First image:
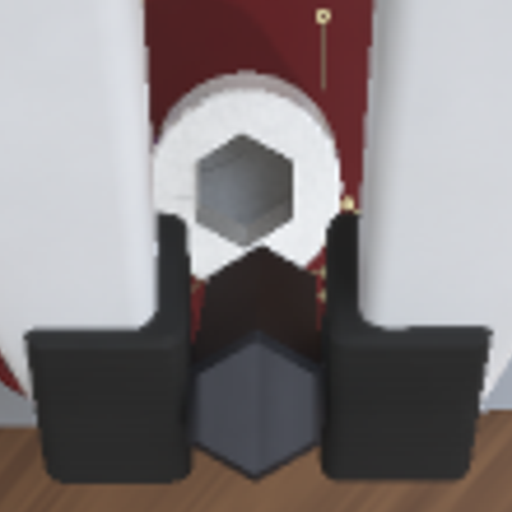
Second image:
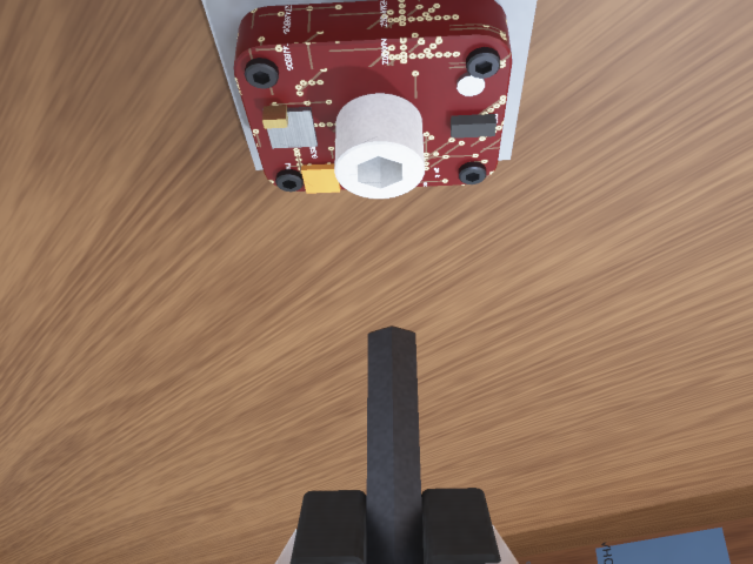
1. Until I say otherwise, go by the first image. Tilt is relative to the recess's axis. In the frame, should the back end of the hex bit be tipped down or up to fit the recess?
down
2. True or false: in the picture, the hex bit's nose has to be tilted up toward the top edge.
True
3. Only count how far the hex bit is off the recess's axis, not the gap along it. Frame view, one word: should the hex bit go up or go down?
up
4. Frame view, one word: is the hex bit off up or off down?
down
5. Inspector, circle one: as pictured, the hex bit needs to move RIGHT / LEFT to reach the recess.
Left
